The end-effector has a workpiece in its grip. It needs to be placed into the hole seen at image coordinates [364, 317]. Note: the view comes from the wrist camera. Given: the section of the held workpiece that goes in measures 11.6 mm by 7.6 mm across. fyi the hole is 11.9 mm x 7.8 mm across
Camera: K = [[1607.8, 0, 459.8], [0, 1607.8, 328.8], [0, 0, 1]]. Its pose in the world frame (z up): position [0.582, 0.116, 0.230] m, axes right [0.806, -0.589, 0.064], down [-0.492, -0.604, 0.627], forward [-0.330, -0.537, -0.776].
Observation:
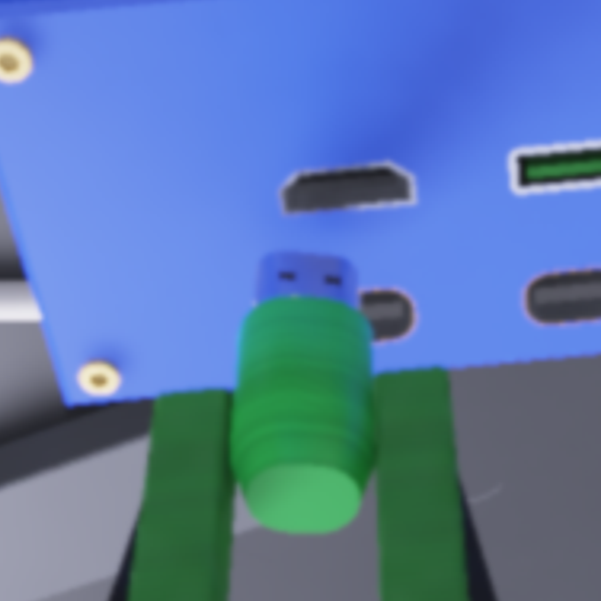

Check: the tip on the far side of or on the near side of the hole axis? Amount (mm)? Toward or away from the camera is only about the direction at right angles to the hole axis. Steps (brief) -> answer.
Tip at (306, 278), hole at (364, 317)
Gap along the axis ≈ 6.1 mm
Pushed straight in, it lands at (307, 246)
Its miss has a component of 70.7 px to the near side
Scale that way ≈ 6.73 px/mm
Offset = 70.7 / 6.73 = 10.5 mm
=> 10.5 mm to the near side
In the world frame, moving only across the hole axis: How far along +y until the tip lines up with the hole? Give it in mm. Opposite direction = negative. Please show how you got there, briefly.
Move right ≈ 6.7 mm, along [0.78, -0.62, 0.00]
Move to the far side ≈ 10.5 mm, along [-0.62, -0.78, 0.00]
y: 6.7 × -0.62 + 10.5 × -0.78 = -12.3 mm
=> -12.3
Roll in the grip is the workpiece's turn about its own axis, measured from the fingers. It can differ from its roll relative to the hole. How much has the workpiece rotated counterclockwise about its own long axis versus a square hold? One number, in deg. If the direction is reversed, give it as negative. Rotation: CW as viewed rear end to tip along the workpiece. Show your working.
Across its tip, its midline runs from (255, 273) to (357, 283)
Square in the fingers, that would run from (255, 283) to (357, 273)
So it's rolled about 14° clockwise
=> -14
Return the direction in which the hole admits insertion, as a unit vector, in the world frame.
[0.00, 0.00, -1.00]
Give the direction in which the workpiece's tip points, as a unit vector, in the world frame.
[0.00, 0.00, -1.00]
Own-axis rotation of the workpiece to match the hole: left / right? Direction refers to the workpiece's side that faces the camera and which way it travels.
left
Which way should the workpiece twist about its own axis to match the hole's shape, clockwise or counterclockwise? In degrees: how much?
14° counterclockwise
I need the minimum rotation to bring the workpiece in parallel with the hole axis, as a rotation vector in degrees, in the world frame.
[0, 0, 0]
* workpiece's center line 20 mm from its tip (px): (304, 394)
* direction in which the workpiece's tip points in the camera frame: [-0.06, -0.63, 0.78]
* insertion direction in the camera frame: [-0.06, -0.63, 0.78]
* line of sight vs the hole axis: 38°
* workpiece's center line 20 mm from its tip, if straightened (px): (304, 394)
